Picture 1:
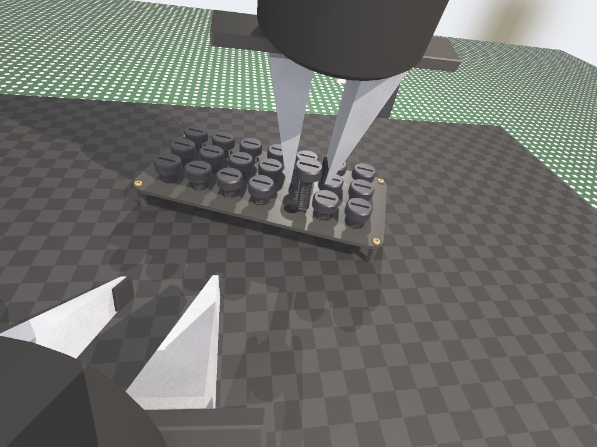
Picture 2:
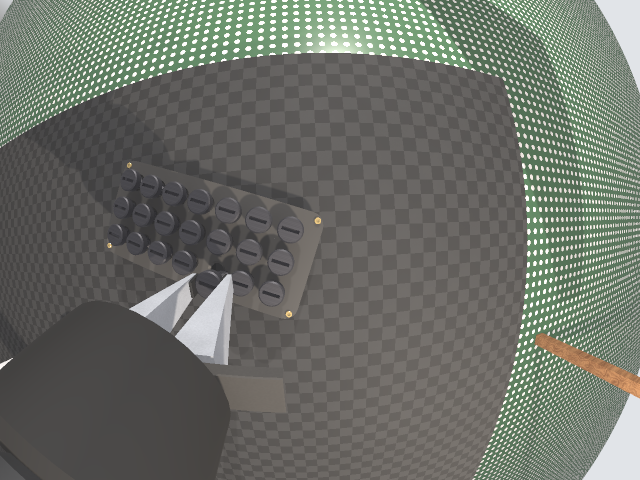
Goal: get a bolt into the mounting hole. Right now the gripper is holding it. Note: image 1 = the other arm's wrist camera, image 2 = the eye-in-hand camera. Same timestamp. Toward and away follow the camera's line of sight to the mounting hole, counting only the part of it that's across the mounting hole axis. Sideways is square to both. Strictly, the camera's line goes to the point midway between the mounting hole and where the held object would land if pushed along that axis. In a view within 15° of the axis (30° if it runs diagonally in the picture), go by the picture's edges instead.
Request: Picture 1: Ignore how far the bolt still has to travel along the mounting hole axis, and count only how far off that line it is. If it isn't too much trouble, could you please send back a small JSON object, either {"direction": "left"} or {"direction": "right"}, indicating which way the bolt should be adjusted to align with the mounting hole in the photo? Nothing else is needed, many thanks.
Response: {"direction": "left"}
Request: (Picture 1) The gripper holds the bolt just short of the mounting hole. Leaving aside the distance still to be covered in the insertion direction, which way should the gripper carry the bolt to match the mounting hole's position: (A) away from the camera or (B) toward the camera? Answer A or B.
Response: A
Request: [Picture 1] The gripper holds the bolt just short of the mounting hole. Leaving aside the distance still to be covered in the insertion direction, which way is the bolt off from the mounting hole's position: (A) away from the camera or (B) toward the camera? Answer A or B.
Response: B
